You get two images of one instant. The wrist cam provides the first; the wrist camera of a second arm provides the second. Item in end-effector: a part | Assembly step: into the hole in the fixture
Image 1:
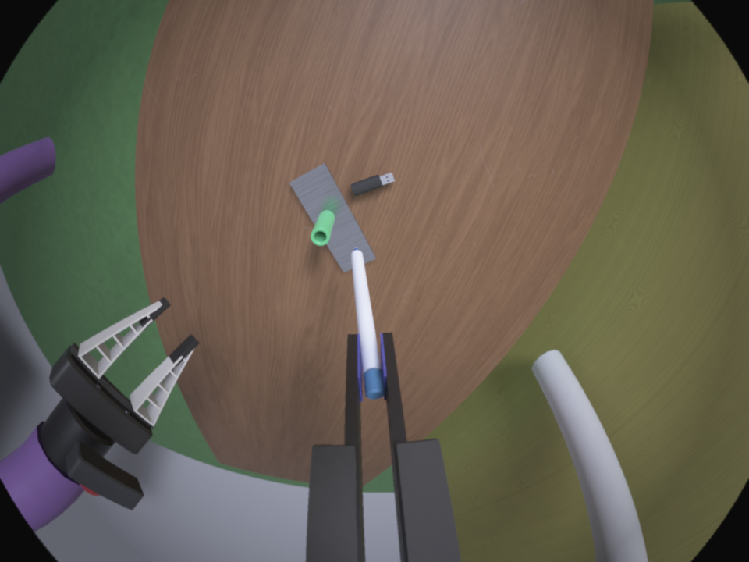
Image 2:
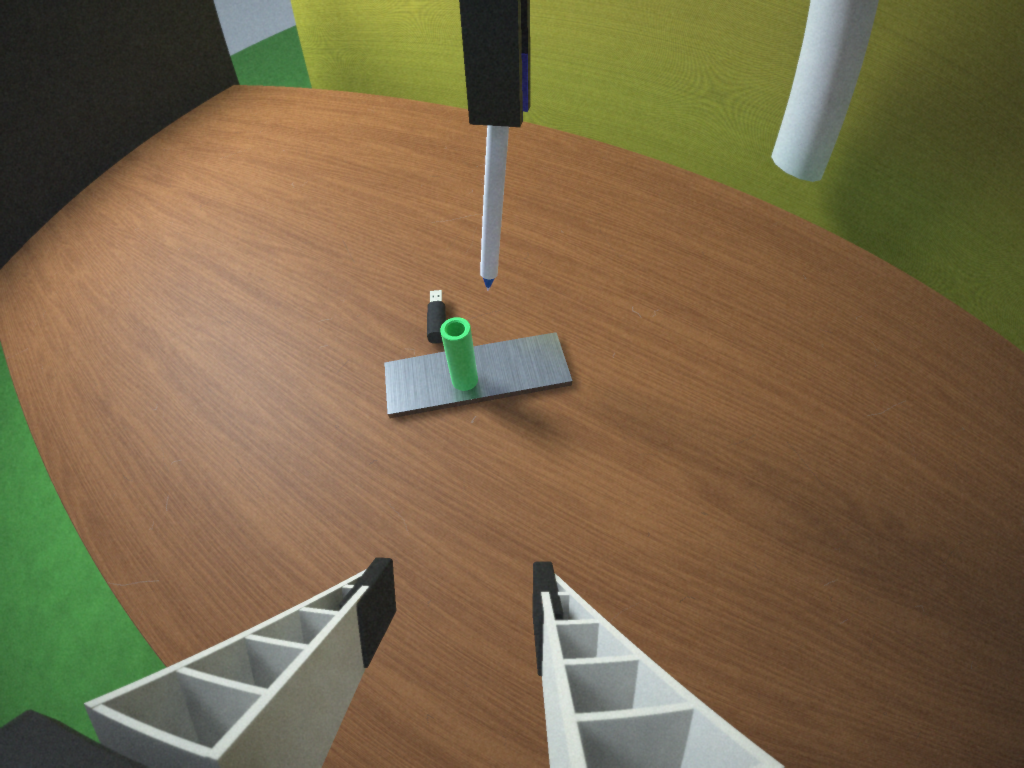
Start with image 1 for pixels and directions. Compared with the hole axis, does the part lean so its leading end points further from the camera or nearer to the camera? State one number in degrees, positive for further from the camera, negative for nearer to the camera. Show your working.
If it were straight, the part would be seen about 26° from end-on
It's seen about 31° from end-on
Its back end leans 31 - 26 = 5° further from the camera, so its leading end points nearer to the camera
Answer: -5
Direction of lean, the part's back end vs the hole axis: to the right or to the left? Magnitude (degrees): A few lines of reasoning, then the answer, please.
Leading end at (355, 247)
50 mm back along its center line: (360, 285)
If it were straight, that would be at (354, 280)
The difference has a component of 6.9 px to the right
At about 1.51 px/mm, that's 6.9 / 1.51 = 4.6 mm
Its back end leans asin(4.6 / 50) = 5° that way, so its leading end points to the left
Answer: Right, 5°
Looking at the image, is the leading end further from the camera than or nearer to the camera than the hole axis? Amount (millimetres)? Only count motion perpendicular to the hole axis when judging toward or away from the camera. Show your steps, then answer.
Image 1: leading end at (355, 247), hole at (320, 237)
Image 2: leading end at (488, 290), hole at (455, 328)
Let g be the gap along the axis, d the offset away from image 1's camera, and s the offset to the right in image 1
s ≈ 30.2 mm
In image 1 it looks -1.4 mm out along the axis: 0.42 g + 0.9 d - 0.15 s = -1.4
In image 2 it looks 17.4 mm out along the axis: 0.66 g - 0.47 d + 0.59 s = 17.4
Solving: g = 1.4 mm, d = 2.8 mm
Answer: Further, 2.8 mm
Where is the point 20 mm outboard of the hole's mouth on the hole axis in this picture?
(316, 247)
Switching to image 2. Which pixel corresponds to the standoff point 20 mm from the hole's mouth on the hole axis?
(450, 301)
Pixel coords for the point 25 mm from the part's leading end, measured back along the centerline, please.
(490, 254)
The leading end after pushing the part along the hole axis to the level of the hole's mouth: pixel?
(488, 292)
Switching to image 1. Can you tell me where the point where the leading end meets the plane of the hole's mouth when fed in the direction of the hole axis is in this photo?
(355, 246)
